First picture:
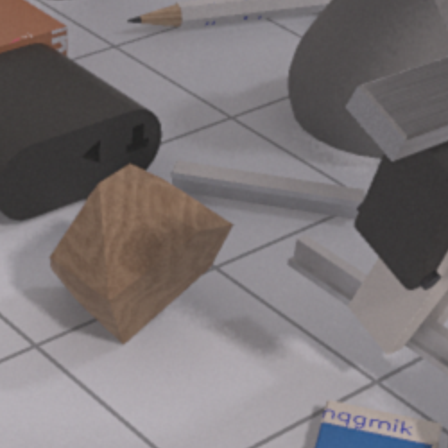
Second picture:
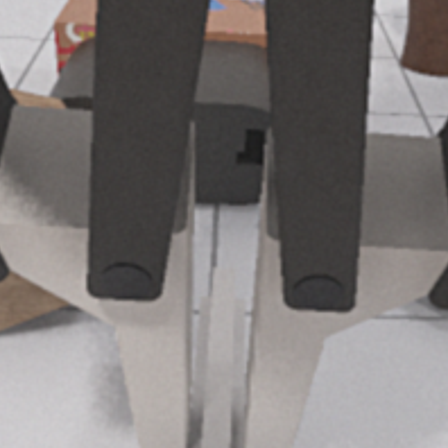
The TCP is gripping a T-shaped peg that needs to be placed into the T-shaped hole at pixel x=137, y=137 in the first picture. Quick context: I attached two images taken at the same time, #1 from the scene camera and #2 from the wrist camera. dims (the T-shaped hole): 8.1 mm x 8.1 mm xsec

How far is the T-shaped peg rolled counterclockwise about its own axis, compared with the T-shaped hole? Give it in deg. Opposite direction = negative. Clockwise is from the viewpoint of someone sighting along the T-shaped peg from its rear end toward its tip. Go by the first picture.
-2
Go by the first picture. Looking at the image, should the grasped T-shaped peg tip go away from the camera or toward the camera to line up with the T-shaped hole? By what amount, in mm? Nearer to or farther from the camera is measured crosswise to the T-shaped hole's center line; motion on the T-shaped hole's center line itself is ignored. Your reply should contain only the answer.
6 mm away
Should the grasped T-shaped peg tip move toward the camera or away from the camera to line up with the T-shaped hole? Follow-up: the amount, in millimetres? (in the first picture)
6 mm away
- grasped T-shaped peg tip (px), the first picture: (298, 248)
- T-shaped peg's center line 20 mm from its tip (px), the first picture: (355, 286)
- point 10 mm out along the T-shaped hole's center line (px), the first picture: (160, 152)
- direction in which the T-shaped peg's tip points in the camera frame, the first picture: [-0.62, -0.53, 0.59]
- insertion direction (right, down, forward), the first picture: [-0.62, -0.53, 0.59]
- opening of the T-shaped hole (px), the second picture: (254, 147)
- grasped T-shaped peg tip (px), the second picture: (223, 287)
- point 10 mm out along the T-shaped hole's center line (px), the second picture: (254, 164)
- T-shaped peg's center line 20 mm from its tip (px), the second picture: (220, 356)
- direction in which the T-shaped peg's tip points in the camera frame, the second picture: [-0.06, -0.56, 0.83]
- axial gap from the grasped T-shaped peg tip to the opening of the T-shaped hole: 71 mm
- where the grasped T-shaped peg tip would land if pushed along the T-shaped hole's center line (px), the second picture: (231, 129)
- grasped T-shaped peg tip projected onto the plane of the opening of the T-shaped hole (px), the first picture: (124, 131)
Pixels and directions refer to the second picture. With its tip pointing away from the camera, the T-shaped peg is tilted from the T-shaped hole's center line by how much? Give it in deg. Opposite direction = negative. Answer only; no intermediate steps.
0
